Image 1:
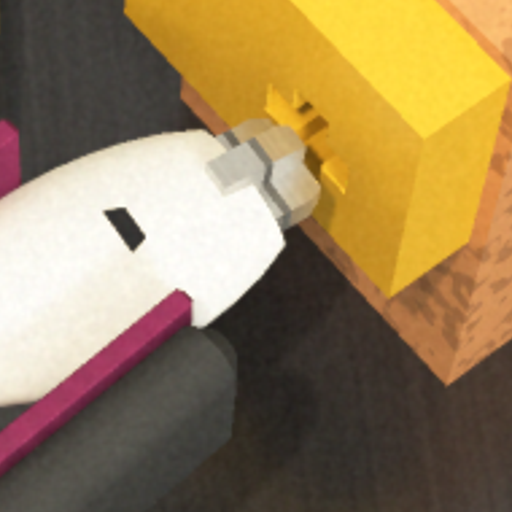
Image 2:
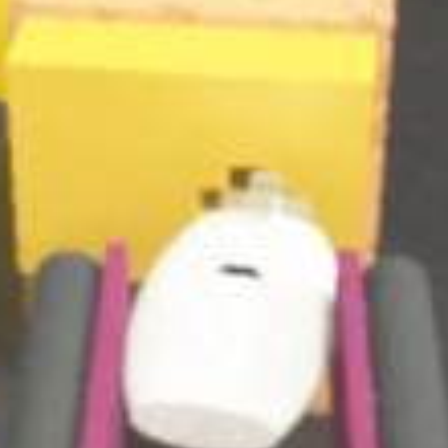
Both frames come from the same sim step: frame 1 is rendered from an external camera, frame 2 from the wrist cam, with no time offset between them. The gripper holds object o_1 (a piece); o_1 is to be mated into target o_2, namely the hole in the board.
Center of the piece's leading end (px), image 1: [293, 160]
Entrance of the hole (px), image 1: [307, 138]
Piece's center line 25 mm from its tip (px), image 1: [42, 294]
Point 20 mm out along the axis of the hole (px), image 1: [125, 261]
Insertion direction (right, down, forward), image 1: [0.77, -0.52, 0.36]
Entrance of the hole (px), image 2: [246, 208]
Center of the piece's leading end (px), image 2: [268, 203]
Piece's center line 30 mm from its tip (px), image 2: [212, 395]
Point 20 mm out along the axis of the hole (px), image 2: [230, 331]
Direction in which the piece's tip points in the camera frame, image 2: [0.20, -0.47, 0.86]
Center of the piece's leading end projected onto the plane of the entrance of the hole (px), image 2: [270, 181]
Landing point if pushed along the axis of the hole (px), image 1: [329, 135]

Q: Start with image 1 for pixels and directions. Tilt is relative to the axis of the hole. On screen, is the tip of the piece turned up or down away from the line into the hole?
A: down

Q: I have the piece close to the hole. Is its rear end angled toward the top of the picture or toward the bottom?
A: Top

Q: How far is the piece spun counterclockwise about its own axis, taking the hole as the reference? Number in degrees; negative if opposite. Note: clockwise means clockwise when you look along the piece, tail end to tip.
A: 0

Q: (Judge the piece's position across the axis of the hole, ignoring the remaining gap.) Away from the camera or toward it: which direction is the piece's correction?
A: Away from the camera.

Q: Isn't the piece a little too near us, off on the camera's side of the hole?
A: Yes
